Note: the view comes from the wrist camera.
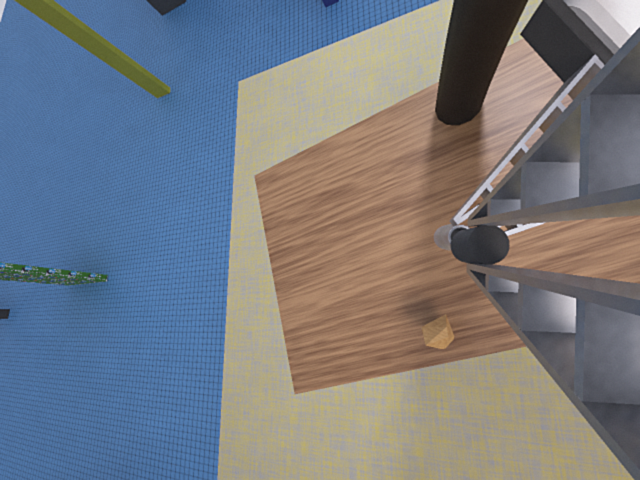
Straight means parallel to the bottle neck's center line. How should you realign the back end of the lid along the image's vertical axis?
Tilt it down

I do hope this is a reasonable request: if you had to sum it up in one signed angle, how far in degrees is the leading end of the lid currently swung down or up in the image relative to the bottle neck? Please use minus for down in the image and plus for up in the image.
-2.8°

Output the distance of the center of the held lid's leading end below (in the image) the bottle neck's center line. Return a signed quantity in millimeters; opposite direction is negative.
3.8

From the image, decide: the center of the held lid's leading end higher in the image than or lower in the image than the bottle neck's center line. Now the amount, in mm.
3.8 mm lower

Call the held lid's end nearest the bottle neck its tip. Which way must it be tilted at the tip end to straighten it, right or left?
right

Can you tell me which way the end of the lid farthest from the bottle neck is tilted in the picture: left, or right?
Right
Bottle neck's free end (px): [461, 236]
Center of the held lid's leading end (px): [467, 246]
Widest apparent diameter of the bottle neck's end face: 26 px
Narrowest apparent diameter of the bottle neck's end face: 24 px
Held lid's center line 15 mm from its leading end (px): [482, 244]
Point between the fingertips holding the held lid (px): [478, 244]
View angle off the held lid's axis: 19.1°
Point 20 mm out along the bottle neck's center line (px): [470, 236]

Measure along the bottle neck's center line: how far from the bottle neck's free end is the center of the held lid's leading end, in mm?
Can't tell exactly from nearly end-on: about 6 to 22 mm. A side view would settle it.
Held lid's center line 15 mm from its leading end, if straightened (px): [475, 246]
